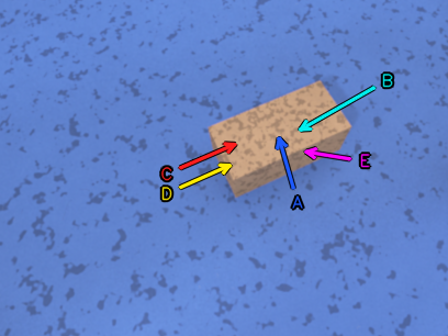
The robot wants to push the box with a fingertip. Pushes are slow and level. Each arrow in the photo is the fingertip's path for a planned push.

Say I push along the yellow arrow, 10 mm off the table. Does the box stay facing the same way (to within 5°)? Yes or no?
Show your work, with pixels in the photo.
The push goes from (180, 187) to (229, 165).
In the photo, it goes mostly right.
The center of mass is at (278, 139). Projected to the push's height, it's at (277, 144).
The push's line passes through the center of mass.
Pushing right, through the center of mass, slides it with almost no turn.
Answer: Yes
